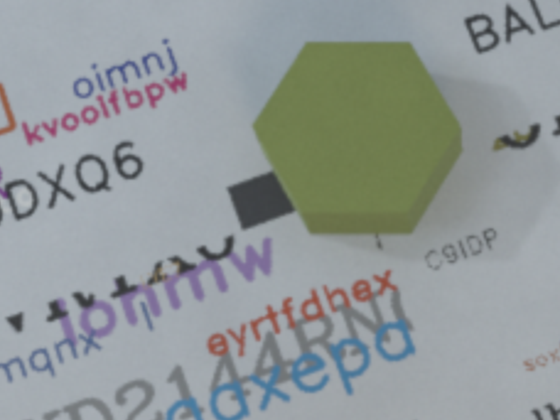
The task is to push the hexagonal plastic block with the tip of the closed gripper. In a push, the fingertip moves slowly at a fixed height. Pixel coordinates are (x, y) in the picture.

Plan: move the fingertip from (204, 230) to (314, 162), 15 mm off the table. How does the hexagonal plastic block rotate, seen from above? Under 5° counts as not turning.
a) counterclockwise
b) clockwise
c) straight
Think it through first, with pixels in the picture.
In the picture, it goes mostly right.
The center of mass is at (359, 138). Projected to the push's height, it's at (358, 133).
The push's line passes through the center of mass.
Pushing right, through the center of mass, slides it with almost no turn.
Answer: c
